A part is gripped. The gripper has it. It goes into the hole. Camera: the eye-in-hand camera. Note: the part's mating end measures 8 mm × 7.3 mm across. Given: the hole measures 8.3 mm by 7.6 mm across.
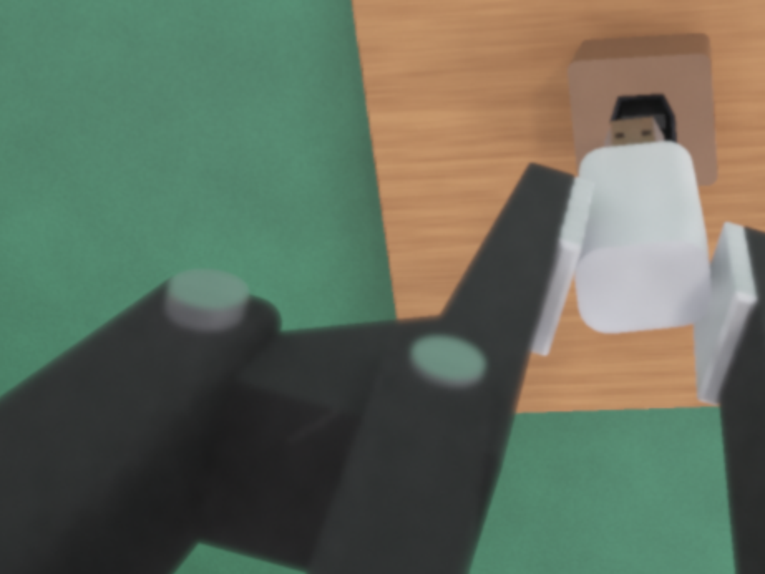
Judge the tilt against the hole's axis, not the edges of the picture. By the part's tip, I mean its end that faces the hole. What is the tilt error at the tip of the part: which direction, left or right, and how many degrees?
Left, 6°

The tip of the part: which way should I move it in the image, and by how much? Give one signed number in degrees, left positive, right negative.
-6°

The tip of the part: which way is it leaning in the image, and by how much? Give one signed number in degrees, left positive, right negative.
6°

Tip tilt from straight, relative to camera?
3° toward the camera.

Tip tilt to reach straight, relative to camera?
3° away from the camera.

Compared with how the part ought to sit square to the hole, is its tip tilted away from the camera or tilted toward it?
Toward it
